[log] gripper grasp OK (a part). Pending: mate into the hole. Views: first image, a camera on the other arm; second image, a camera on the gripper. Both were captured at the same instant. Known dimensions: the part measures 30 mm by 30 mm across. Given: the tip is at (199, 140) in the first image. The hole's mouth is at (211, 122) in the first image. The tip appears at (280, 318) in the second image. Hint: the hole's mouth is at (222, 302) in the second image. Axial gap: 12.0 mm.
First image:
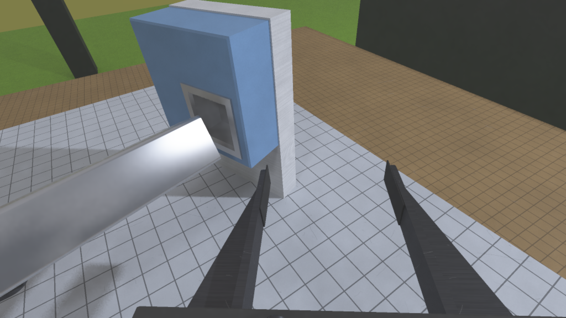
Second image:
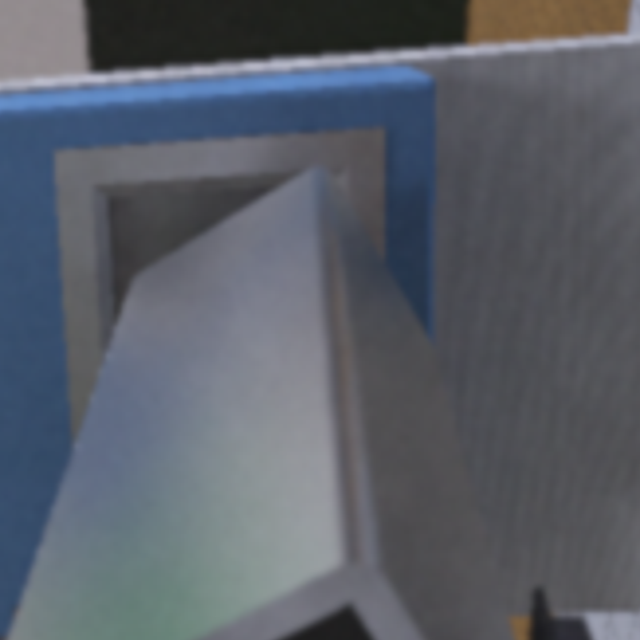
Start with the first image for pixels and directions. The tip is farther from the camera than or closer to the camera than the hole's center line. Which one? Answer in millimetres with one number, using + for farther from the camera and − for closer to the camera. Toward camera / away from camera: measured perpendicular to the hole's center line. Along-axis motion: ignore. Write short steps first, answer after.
Tip at (199, 140), hole at (211, 122)
Gap along the axis ≈ 12.0 mm
Pushed straight in, it lands at (213, 131)
Its miss has a component of 3.5 px farther from the camera
Scale that way ≈ 0.76 px/mm
Offset = 3.5 / 0.76 = 4.6 mm
Answer: +4.6
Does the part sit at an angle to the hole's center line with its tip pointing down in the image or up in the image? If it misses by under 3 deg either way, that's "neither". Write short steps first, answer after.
Tip at (199, 140)
50 mm back along its center line: (124, 181)
If it were straight, that would be at (129, 187)
The difference has a component of 8.0 px up in the image
At about 1.92 px/mm, that's 8.0 / 1.92 = 4.2 mm
Its rear end leans asin(4.2 / 50) = 5° that way, so its tip points down in the image
Answer: Down
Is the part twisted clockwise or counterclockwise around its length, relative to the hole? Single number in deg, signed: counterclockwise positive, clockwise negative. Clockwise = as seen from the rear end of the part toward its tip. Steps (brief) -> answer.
Across its tip, its midline runs from (188, 118) to (210, 160)
Matched to the hole, that would run from (194, 119) to (204, 158)
So it's rolled about 29° counterclockwise
Answer: +29
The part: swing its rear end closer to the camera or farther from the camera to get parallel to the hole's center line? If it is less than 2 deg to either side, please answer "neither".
neither
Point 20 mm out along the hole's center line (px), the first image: (187, 137)
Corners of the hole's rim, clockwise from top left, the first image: (189, 95), (223, 107), (232, 148), (201, 134)
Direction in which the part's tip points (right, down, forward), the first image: [0.64, -0.48, 0.60]
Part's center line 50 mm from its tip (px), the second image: (279, 435)
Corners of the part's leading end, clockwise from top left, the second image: (124, 282), (324, 159), (439, 355), (240, 466)
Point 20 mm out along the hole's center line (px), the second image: (227, 331)
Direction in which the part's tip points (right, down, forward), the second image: [0.16, -0.39, 0.91]
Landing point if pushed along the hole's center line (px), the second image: (275, 302)
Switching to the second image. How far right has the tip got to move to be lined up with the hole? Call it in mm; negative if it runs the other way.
-7.3
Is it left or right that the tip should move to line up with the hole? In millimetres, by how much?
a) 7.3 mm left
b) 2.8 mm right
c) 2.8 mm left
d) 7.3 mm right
a
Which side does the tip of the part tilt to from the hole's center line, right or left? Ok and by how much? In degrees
Right, 3 deg
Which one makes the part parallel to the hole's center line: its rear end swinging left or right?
Right
